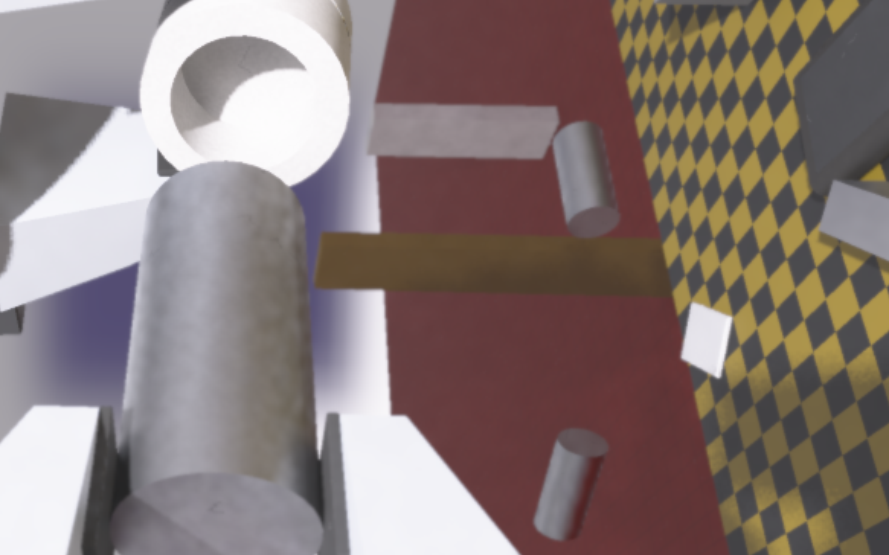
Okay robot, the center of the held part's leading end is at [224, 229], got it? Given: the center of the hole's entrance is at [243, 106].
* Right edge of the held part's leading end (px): [303, 238]
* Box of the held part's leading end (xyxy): [144, 160, 304, 289]
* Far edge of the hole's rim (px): [232, 168]

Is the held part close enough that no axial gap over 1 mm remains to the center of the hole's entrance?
No

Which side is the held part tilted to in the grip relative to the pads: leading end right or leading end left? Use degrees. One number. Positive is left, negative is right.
0

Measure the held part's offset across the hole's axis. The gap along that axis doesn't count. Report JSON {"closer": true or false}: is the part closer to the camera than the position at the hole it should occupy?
{"closer": false}

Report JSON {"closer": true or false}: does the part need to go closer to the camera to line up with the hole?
{"closer": true}

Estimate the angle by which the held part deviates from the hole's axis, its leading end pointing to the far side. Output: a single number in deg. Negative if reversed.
1

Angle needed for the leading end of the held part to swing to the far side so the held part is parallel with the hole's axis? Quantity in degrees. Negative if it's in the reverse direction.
-1
